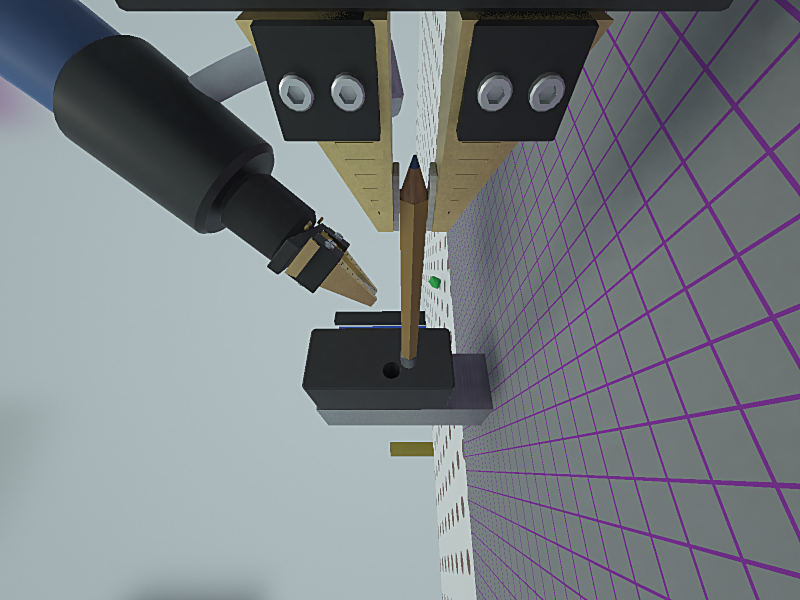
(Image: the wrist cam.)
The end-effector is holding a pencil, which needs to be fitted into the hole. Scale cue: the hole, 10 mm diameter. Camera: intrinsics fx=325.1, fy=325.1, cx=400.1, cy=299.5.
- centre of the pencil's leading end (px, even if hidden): [408, 361]
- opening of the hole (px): [391, 370]
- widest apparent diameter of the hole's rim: 18 px
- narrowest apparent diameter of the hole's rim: 17 px
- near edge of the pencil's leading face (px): [408, 367]
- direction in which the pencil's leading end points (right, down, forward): [0.01, 0.56, 0.83]
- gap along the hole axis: 19.6 mm
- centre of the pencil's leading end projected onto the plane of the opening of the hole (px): [408, 375]
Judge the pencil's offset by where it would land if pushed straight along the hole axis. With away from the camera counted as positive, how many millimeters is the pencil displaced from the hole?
-3.5 mm
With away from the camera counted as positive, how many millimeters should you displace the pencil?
3.5 mm
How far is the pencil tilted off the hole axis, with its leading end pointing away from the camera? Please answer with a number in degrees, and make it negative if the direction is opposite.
0
